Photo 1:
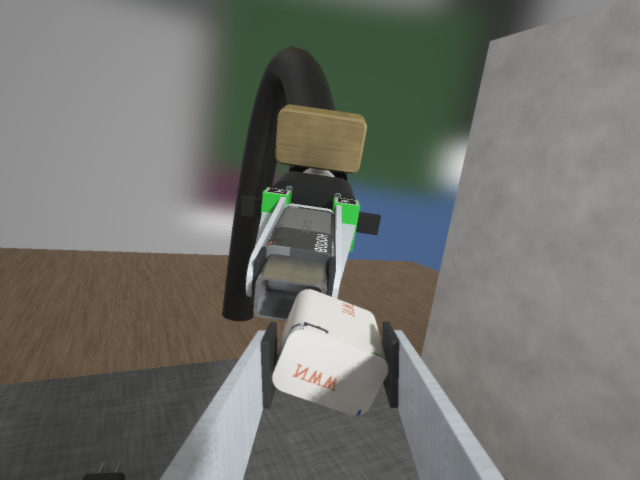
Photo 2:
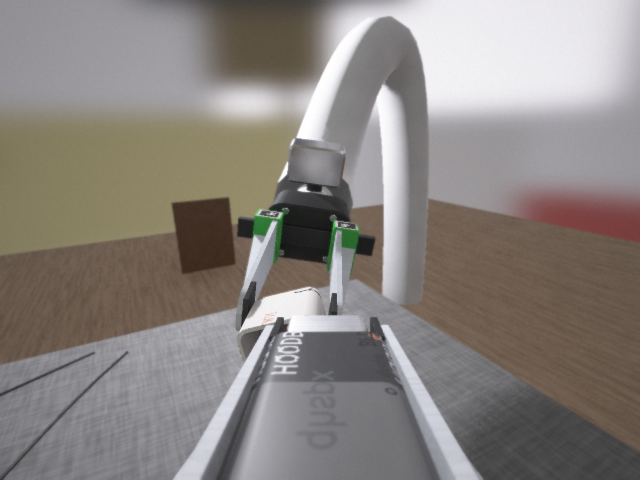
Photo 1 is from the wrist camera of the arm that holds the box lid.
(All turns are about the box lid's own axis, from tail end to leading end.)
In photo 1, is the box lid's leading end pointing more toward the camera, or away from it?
Away
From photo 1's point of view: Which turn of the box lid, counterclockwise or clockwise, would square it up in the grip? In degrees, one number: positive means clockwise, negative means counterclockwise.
-23
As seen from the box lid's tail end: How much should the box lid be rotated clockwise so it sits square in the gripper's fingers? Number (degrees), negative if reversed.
-23
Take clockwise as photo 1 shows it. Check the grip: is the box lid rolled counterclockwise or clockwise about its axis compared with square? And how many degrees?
Clockwise, 23 degrees
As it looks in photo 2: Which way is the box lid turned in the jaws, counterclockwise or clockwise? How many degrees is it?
Counterclockwise, 23 degrees
